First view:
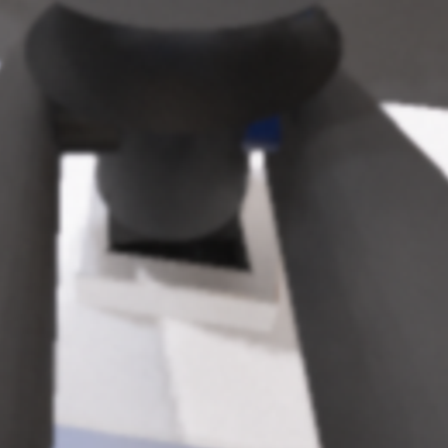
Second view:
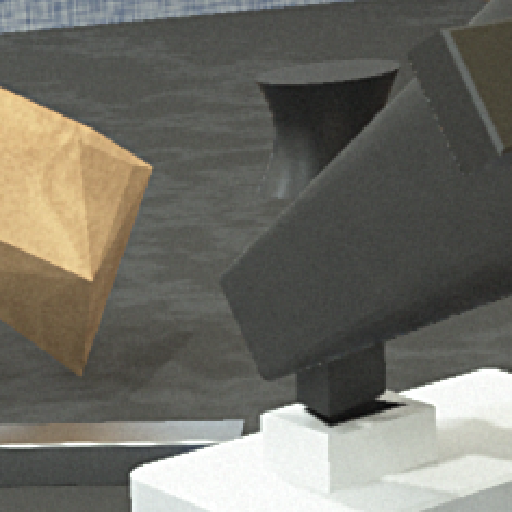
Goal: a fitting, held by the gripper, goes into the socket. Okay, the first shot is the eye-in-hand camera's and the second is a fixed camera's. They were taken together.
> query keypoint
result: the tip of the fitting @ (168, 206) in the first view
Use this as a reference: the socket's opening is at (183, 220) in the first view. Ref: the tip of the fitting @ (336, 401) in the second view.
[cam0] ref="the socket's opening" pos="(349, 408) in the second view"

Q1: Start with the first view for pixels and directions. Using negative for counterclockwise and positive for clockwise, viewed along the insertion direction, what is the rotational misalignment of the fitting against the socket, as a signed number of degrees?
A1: -11°
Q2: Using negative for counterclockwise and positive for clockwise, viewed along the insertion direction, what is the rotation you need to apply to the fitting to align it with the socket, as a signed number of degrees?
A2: +11°
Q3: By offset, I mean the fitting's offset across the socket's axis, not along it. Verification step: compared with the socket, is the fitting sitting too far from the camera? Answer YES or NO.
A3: YES
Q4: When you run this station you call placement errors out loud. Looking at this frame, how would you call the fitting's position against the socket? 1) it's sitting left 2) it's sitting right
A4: 1
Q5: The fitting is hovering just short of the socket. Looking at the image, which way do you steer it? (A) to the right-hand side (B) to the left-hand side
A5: A
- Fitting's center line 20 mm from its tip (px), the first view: (176, 119)
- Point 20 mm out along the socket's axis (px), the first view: (192, 135)
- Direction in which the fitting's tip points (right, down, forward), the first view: [0.04, 0.56, 0.83]
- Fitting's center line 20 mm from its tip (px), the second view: (333, 270)
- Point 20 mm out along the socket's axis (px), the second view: (345, 278)
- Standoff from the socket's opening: 1 mm
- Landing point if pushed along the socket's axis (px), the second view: (337, 410)
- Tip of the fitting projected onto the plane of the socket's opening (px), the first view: (168, 211)
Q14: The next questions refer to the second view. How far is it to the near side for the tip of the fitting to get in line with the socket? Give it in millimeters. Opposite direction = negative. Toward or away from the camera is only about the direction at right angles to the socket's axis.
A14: -1
